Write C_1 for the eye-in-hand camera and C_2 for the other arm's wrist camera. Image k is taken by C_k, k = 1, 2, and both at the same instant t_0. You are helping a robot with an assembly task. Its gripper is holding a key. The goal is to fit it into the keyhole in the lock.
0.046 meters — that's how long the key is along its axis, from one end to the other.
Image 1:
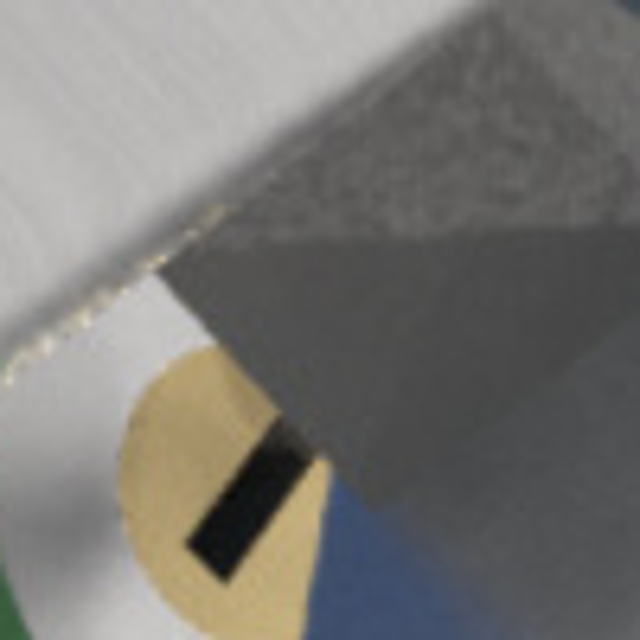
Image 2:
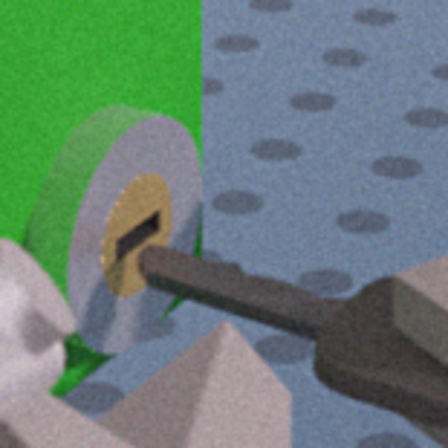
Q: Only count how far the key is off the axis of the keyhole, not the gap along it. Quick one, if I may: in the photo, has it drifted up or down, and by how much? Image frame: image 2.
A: Down, 2.0 mm
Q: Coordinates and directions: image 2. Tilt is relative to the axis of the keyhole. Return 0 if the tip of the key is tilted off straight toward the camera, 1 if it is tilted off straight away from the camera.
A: 0
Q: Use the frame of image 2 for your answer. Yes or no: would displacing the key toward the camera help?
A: No
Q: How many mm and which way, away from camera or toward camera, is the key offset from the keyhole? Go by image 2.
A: 1.9 mm toward the camera.
